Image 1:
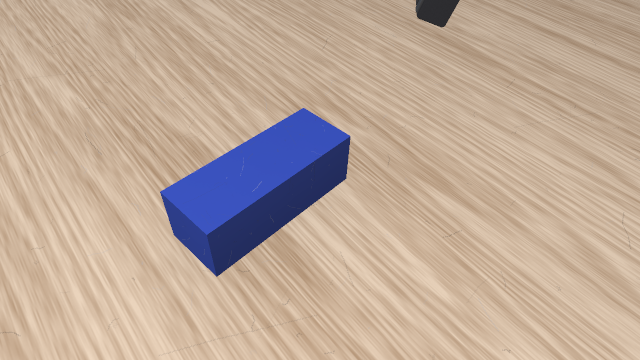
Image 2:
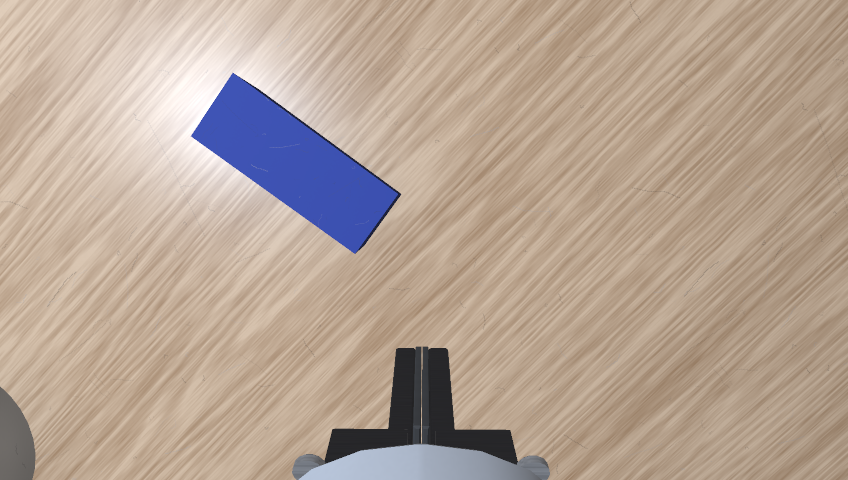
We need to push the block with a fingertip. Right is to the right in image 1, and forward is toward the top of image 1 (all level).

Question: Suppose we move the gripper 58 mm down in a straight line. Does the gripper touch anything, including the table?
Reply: No.
